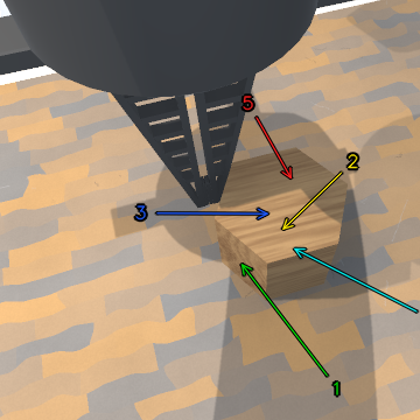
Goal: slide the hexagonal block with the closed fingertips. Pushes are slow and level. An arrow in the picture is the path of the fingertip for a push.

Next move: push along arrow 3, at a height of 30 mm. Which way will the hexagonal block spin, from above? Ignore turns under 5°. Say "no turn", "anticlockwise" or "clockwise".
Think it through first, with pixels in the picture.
The push goes from [156, 213] to [267, 213].
In the picture, it goes mostly right.
The center of mass is at [280, 225]. Projected to the push's height, it's at [281, 213].
The push's line passes through the center of mass.
Pushing right, through the center of mass, slides it with almost no turn.
Answer: no turn
